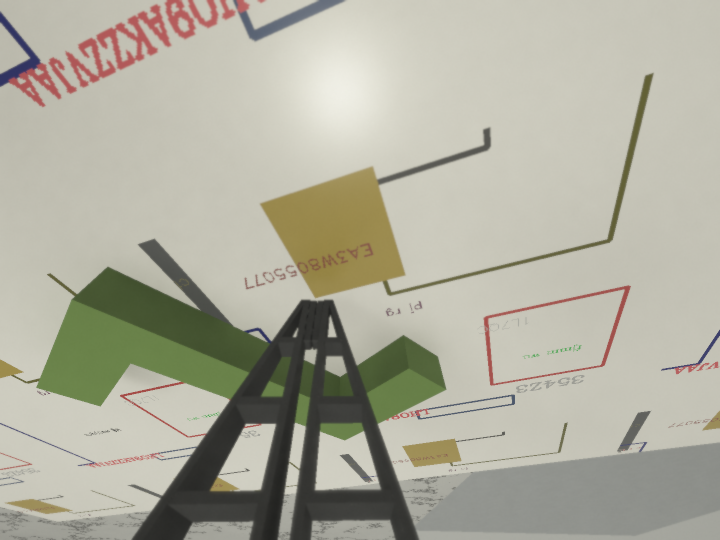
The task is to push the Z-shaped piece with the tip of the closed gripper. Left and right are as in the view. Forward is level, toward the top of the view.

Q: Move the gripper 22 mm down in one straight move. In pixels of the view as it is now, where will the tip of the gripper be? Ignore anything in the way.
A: (323, 266)

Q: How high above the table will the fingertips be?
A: -14 mm

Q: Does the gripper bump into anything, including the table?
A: Yes.
